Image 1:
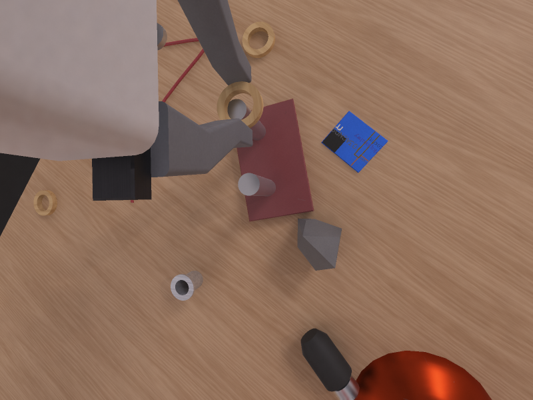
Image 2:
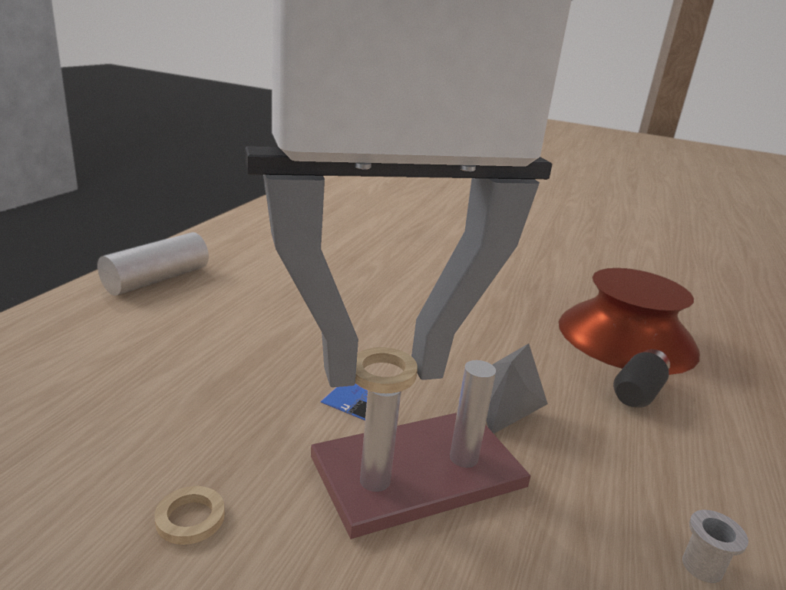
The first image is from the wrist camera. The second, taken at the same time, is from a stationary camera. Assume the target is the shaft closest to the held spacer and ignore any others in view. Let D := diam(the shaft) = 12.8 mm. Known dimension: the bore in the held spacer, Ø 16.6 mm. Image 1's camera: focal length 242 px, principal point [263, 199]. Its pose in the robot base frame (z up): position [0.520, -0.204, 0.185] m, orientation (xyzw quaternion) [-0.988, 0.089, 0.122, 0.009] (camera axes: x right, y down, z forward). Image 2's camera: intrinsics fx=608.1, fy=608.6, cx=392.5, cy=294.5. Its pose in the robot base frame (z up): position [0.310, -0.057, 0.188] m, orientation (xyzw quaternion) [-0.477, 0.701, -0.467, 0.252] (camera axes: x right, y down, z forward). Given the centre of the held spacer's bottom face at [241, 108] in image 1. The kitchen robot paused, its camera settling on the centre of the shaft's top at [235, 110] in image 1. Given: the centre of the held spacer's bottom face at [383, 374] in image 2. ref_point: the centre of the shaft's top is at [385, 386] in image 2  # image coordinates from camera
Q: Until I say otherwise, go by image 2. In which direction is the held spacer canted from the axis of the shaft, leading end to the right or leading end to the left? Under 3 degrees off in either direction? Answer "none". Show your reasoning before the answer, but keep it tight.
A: Leading end at [383, 374]
10 mm back along its center line: [385, 352]
If it were straight, that would be at [385, 352]
The difference has a component of 0.7 px to the left
At about 2.65 px/mm, that's 0.7 / 2.65 = 0.3 mm
Its back end leans asin(0.3 / 10) = 2° that way, so its leading end points to the right
So: none
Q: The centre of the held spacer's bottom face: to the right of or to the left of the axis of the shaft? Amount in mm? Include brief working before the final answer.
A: Leading end at [383, 374], shaft at [385, 386]
Gap along the axis ≈ 2.6 mm
Pushed straight on, it lands at [382, 380]
Its miss has a component of 2.8 px to the left
Scale that way ≈ 2.6 px/mm
Offset = 2.8 / 2.6 = 1.1 mm
So: 1.1 mm left
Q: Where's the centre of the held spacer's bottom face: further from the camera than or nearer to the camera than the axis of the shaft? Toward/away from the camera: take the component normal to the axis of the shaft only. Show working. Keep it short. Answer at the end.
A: Image 2: leading end at [383, 374], shaft at [385, 386]
Image 1: leading end at [241, 108], shaft at [235, 110]
Let g be the gap along the axis, d the offset away from image 2's camera, and s the offset to the right in image 2
s ≈ -1.1 mm
In image 2 it looks 4.5 mm out along the axis: 0.82 g + 0.57 d = 4.5
In image 1 it looks -1.5 mm out along the axis: 0.47 g - 0.77 d - 0.42 s = -1.5
Solving: g = 2.6 mm, d = 4.1 mm
So: Further
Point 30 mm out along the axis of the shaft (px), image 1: [212, 86]
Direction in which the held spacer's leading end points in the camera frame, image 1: [0.24, 0.02, 0.97]
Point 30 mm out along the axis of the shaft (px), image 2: [392, 317]
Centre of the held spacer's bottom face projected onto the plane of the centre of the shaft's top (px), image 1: [242, 109]
